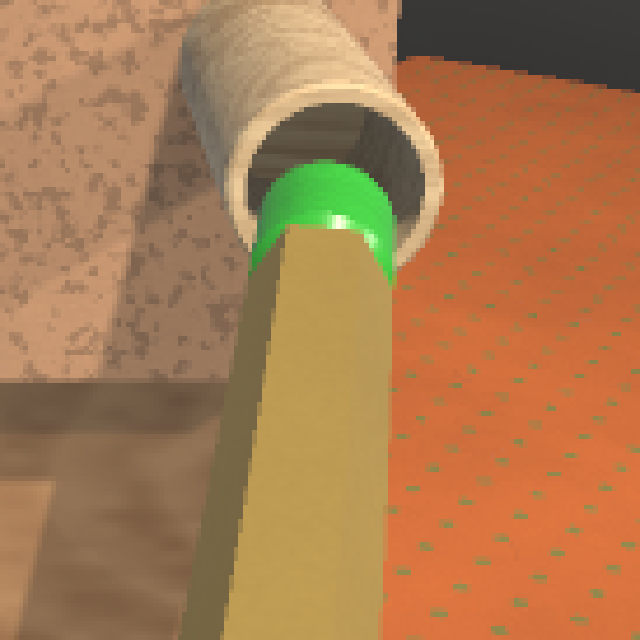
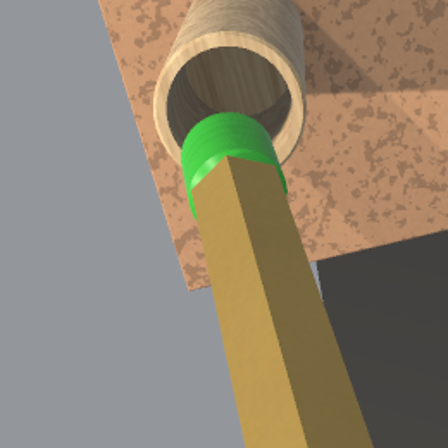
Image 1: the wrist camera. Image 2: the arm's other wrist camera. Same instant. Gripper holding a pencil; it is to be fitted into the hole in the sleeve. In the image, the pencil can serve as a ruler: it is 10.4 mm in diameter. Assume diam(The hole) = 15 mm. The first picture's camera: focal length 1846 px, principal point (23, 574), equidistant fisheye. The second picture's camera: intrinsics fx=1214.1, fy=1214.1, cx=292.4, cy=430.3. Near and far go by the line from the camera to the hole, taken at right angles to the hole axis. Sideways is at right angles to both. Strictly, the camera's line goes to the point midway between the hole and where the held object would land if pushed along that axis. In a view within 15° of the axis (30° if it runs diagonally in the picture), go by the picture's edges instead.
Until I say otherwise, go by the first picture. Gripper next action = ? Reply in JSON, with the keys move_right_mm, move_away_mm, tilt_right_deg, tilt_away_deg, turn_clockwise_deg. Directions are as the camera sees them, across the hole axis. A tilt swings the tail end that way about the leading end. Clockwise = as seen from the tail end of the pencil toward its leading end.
{"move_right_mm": 1.7, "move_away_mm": 1.6, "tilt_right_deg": 13, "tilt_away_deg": 0, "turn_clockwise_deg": 0}
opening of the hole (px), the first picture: (335, 190)
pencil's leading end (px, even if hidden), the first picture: (327, 219)
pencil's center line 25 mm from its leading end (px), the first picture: (310, 374)
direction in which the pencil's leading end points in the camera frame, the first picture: [0.18, -0.57, 0.80]
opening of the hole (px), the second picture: (229, 111)
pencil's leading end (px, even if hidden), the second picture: (226, 153)
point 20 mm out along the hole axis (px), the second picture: (221, 158)
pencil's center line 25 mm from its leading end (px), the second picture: (256, 262)
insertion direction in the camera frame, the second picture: [0.00, -0.47, 0.88]
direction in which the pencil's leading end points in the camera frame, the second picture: [-0.16, -0.60, 0.79]
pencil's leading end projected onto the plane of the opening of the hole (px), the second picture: (230, 130)
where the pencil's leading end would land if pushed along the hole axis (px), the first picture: (308, 183)

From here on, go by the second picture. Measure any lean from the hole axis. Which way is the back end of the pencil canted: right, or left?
It's canted right.

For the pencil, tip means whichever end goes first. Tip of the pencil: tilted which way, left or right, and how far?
9° to the left
